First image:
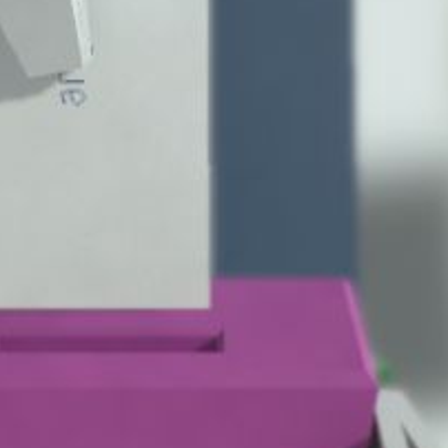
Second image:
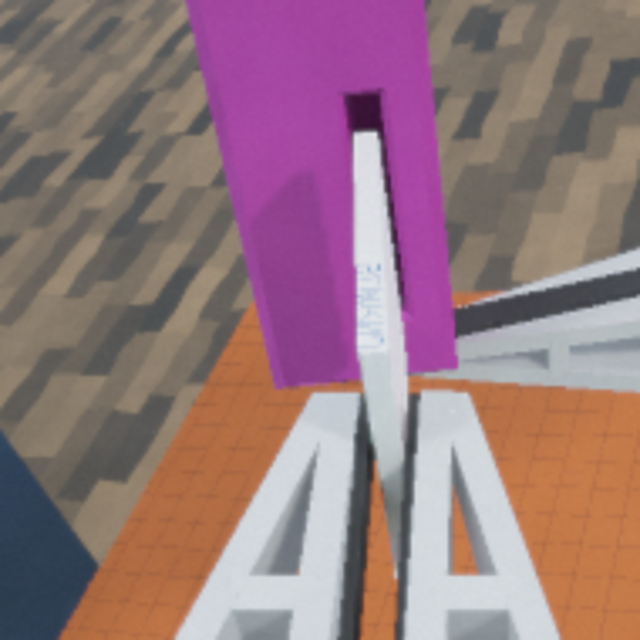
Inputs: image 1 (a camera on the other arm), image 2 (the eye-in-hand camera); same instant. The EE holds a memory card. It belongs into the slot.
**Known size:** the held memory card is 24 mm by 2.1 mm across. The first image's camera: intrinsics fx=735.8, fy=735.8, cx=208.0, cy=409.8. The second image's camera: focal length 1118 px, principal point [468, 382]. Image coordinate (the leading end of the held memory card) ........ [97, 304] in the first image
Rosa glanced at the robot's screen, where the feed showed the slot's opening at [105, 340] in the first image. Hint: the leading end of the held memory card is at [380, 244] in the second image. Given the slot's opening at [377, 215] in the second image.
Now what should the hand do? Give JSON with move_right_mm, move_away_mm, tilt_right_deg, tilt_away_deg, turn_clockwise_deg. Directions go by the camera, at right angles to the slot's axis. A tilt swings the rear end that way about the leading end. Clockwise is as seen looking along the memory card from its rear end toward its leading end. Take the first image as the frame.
{"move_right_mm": 0.3, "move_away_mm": 0.1, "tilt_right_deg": 0, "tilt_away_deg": 0, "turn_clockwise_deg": 0}
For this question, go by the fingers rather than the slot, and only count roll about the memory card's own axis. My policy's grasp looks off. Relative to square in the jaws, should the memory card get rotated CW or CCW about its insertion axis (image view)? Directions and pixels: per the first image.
CW
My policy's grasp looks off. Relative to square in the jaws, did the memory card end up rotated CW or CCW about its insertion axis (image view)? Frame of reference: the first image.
CCW
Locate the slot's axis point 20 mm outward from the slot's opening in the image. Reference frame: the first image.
[85, 167]
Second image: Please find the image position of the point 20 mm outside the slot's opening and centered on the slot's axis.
[383, 336]
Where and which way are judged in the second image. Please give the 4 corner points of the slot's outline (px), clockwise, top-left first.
[342, 99], [379, 95], [407, 315], [375, 318]
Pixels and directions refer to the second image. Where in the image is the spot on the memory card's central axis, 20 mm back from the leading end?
[387, 374]
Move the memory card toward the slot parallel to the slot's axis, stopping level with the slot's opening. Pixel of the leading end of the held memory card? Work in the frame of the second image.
[379, 217]
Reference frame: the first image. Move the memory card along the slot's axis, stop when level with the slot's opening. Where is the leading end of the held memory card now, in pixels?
[102, 340]
